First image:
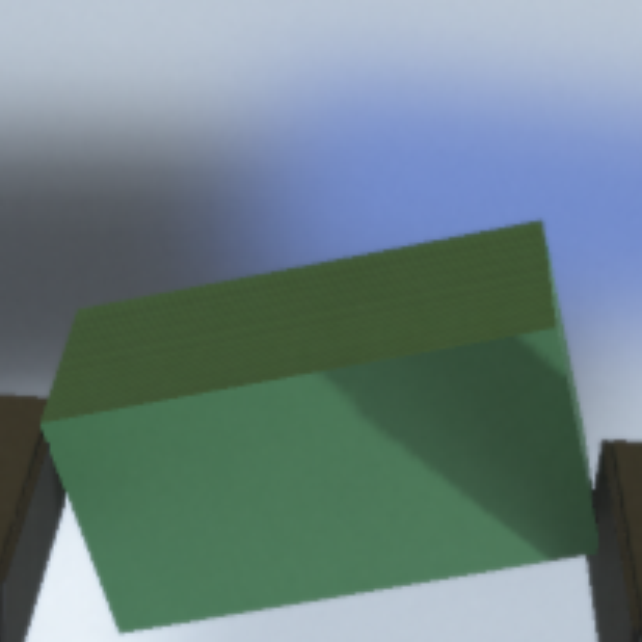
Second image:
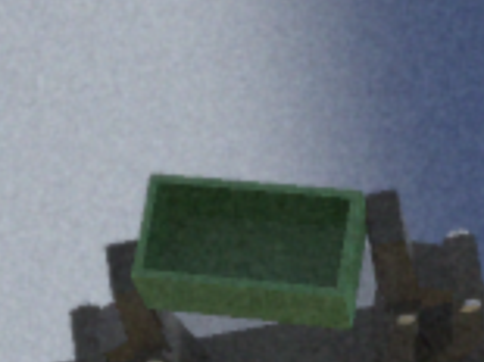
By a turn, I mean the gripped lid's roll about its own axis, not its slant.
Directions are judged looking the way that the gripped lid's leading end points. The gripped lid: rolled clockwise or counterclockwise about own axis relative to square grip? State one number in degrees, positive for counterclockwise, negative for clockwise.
17
